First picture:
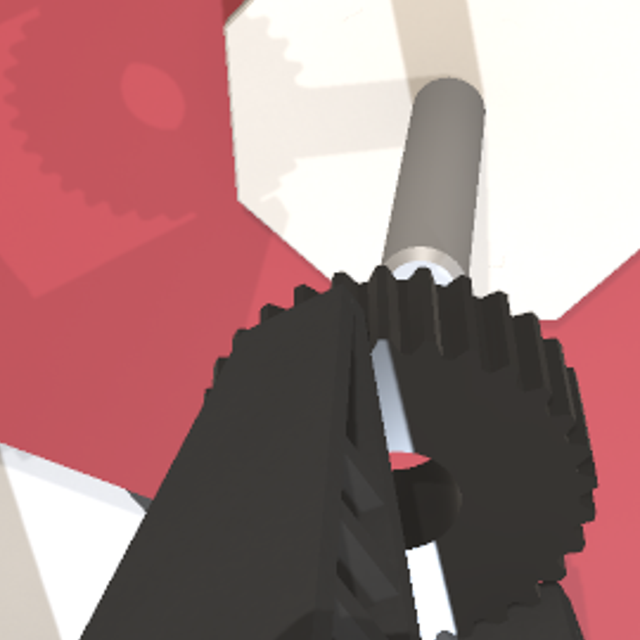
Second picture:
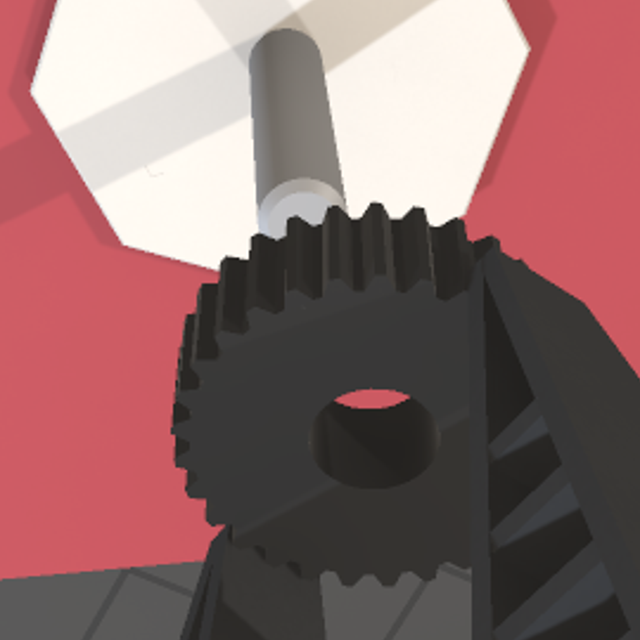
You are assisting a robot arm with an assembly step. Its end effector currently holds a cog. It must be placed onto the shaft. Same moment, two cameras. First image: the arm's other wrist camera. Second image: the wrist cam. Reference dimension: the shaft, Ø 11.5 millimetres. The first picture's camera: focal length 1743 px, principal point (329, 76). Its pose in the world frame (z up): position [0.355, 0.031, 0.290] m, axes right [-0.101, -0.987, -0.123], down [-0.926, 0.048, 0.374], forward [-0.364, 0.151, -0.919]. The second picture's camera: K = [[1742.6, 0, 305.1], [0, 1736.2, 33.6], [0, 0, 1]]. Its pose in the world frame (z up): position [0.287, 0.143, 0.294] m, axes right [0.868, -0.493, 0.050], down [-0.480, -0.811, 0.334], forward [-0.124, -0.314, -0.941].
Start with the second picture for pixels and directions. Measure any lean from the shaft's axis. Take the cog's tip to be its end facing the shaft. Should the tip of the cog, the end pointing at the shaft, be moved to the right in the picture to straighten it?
No
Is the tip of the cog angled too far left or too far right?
Too far right
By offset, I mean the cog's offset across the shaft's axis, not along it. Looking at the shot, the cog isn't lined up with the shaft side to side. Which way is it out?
Right
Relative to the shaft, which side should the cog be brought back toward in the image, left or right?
Left
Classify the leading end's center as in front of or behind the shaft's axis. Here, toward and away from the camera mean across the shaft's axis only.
in front
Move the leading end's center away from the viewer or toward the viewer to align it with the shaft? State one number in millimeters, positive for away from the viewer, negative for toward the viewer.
2
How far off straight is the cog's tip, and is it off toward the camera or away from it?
8°, toward the camera
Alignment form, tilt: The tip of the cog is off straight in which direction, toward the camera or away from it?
The tip is off straight by 8° toward the camera.
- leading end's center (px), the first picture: (392, 422)
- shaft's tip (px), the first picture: (421, 291)
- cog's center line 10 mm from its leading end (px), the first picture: (395, 487)
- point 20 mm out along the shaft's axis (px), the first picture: (408, 375)
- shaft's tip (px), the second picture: (303, 224)
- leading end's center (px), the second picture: (370, 361)
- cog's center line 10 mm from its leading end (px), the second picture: (373, 425)
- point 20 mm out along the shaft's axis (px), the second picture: (312, 300)
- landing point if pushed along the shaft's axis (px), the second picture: (344, 204)
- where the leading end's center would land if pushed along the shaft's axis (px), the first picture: (419, 251)
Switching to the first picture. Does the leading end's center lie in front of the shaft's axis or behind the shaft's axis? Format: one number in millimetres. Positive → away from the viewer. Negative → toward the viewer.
-6
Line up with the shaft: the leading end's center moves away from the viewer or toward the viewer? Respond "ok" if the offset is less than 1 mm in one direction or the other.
away
